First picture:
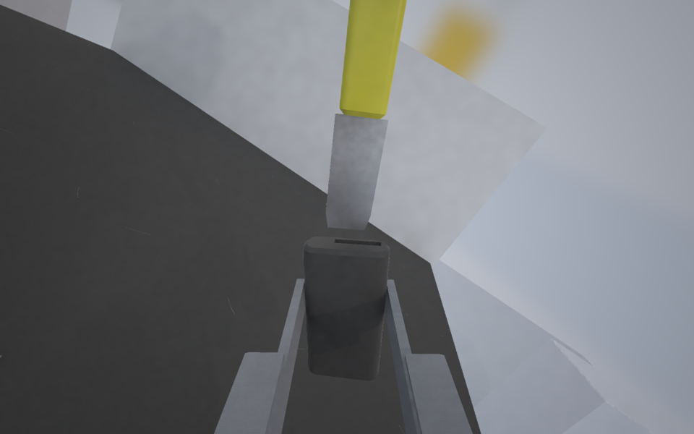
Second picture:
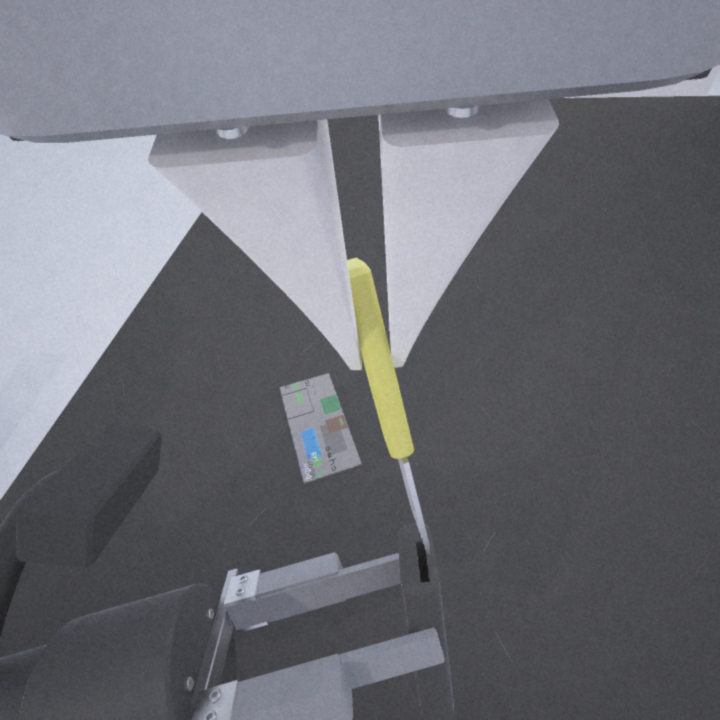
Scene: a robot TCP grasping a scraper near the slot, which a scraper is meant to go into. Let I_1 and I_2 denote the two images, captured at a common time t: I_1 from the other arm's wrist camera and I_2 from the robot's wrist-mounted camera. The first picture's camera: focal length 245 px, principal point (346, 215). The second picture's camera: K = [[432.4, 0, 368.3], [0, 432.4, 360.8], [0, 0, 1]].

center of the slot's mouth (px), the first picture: (357, 242)
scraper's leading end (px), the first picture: (346, 228)
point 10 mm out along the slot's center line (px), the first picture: (358, 223)
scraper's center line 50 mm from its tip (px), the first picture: (361, 117)
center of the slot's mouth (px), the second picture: (422, 560)
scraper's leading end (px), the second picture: (423, 538)
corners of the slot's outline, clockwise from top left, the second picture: (415, 541), (424, 541), (430, 581), (420, 582)
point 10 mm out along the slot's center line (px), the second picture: (420, 542)
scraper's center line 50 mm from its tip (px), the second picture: (399, 447)
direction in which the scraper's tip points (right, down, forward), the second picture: [0.23, 0.88, 0.42]
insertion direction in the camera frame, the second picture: [0.14, 0.93, 0.33]
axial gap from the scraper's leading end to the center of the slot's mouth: 6.4 mm
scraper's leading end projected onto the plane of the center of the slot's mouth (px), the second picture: (424, 549)
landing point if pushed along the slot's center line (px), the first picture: (345, 240)

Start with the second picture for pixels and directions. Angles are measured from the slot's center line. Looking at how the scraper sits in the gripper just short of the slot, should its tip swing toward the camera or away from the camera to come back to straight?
Its tip should swing 6° toward the camera.

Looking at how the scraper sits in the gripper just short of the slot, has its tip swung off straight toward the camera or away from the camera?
Its tip has swung 6° away from the camera.

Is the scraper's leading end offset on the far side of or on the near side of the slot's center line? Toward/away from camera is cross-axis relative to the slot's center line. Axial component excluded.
far side

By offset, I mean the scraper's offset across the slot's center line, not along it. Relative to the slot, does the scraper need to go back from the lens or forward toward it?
Forward toward the lens, 6.0 mm.

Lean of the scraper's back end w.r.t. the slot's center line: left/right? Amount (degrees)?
left, 5°

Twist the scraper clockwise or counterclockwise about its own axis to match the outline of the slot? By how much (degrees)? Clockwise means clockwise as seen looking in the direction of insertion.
clockwise, 9°

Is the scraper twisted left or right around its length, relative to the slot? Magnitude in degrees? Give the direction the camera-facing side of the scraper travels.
right, 9°

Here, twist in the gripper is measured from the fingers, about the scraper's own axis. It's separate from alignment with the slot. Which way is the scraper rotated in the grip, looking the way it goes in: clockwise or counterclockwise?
counterclockwise

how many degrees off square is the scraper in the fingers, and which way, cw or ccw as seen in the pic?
10° ccw

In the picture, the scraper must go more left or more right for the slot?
More left

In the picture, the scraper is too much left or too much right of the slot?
Too much right

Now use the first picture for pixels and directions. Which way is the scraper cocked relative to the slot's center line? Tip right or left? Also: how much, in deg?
left, 6°
